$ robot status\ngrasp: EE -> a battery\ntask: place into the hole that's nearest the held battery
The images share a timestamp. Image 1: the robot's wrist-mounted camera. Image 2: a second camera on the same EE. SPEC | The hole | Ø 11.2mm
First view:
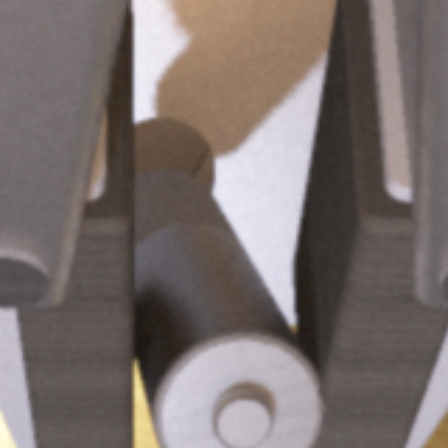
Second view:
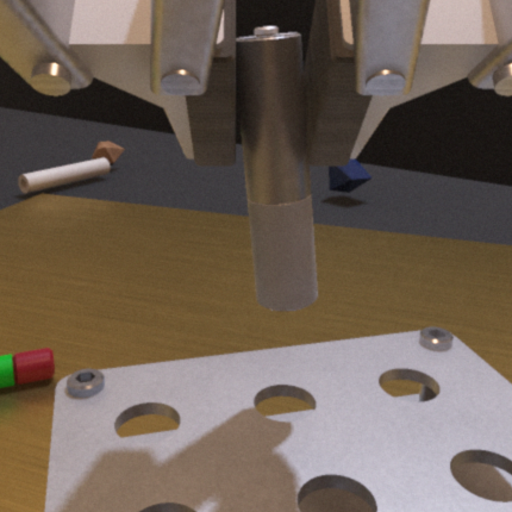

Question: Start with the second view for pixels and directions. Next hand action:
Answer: Swing the battery's tail end 5° right, pivoting on its tip. Then slide it straight in.
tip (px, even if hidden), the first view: (162, 227)
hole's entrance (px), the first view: (160, 173)
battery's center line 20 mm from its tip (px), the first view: (190, 296)
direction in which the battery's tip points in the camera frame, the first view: [-0.09, -0.43, 0.90]
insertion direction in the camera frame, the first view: [0.00, -0.44, 0.90]
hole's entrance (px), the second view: (284, 402)
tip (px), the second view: (287, 298)
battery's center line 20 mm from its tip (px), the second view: (278, 186)
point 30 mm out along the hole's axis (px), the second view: (288, 244)
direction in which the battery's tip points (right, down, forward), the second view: [0.09, 0.96, 0.25]
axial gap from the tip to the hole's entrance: 20.1 mm
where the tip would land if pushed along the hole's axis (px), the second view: (284, 402)
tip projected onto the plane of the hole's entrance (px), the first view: (159, 174)

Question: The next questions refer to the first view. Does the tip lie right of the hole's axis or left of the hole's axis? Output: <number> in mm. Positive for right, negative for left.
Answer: 0.0
